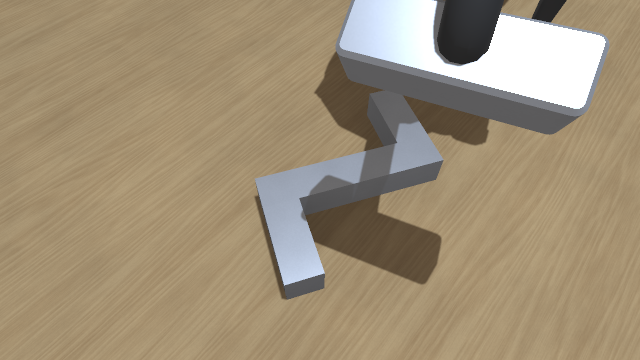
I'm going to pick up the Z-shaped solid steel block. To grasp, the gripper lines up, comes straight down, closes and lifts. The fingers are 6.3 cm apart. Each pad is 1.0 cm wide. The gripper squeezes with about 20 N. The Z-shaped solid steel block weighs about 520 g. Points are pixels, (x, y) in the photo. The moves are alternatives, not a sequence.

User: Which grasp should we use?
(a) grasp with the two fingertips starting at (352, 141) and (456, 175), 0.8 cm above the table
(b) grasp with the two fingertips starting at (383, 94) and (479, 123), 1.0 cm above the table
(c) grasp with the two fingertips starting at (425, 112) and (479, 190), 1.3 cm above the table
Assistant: (a)

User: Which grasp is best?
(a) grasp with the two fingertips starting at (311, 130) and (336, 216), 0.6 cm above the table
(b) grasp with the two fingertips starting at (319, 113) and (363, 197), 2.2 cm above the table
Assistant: (a)

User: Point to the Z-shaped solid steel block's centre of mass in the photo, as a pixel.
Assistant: (349, 179)

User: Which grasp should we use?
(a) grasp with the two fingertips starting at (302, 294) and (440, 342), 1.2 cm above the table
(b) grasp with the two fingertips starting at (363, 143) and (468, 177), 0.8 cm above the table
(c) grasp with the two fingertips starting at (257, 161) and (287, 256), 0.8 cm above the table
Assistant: (b)

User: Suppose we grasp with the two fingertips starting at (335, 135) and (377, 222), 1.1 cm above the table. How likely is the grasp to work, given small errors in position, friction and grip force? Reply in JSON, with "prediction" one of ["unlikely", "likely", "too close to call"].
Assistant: {"prediction": "likely"}
